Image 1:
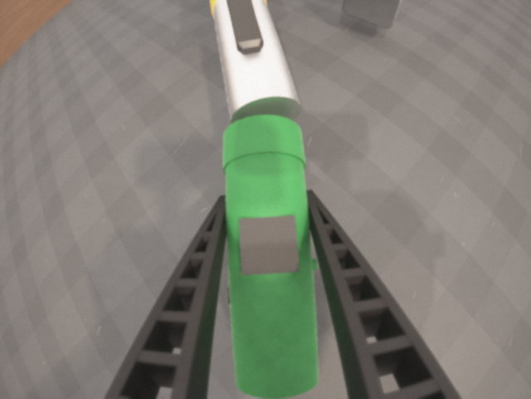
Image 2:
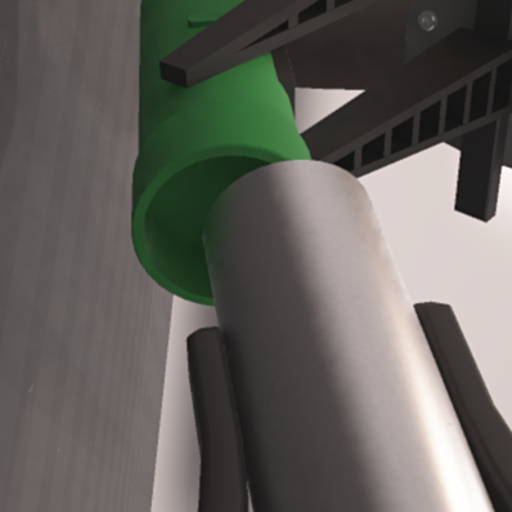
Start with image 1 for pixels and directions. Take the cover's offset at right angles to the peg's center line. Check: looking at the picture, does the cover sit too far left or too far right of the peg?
Too far left
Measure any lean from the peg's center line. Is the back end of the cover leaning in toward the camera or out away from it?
toward
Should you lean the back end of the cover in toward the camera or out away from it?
away
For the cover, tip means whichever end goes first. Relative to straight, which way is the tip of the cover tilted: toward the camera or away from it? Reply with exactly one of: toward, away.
away
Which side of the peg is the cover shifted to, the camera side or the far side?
The far side, 8.1 mm.
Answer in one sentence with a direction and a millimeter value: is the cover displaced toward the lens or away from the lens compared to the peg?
It is displaced 8.1 mm away from the lens.
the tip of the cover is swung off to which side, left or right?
right
